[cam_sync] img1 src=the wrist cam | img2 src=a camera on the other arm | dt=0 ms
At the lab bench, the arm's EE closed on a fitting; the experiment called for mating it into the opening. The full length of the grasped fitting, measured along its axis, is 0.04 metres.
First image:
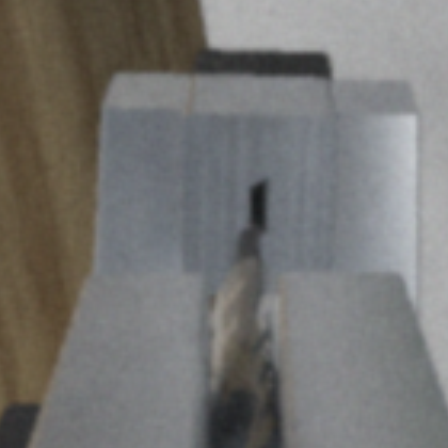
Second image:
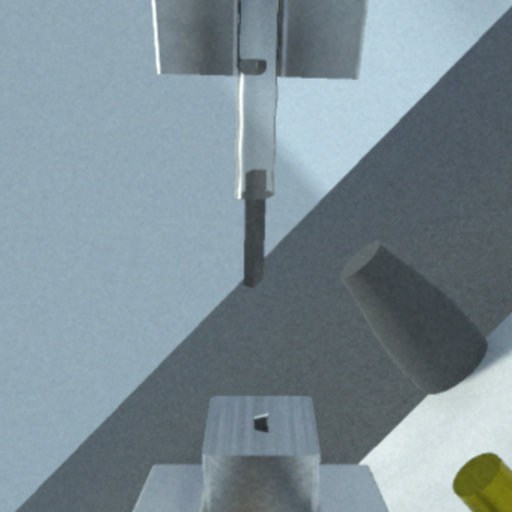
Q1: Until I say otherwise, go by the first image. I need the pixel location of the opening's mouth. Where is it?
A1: (258, 207)
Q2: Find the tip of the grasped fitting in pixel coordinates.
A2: (243, 250)
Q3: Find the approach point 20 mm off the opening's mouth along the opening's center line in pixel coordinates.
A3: (255, 287)
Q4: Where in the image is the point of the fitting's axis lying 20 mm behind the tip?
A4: (244, 348)
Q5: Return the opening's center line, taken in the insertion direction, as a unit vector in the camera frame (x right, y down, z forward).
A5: [0.03, -0.36, 0.93]
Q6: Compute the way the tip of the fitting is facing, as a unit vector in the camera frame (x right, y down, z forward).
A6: [0.00, -0.36, 0.93]
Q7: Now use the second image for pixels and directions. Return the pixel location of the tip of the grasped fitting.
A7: (252, 282)
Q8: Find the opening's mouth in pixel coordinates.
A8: (261, 423)
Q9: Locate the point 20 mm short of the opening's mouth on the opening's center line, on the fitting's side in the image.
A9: (261, 289)
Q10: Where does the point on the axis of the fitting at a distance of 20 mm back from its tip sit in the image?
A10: (256, 132)
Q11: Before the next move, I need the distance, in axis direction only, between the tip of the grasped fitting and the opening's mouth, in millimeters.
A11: 20.0
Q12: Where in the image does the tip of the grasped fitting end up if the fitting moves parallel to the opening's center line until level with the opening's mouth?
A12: (253, 412)
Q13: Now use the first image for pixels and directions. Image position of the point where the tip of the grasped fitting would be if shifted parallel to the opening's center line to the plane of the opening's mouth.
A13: (247, 173)
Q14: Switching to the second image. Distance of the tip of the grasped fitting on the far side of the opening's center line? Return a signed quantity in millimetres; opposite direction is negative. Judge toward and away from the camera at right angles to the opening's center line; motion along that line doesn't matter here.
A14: 3.8
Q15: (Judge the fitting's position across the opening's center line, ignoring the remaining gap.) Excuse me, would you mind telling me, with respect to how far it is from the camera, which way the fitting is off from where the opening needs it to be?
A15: Too far from the camera
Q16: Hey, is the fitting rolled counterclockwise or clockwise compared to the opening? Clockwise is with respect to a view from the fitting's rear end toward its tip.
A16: Clockwise
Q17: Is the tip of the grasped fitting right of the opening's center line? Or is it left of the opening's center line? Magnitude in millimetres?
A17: 1.1 mm left
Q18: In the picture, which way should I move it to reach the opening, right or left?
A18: right
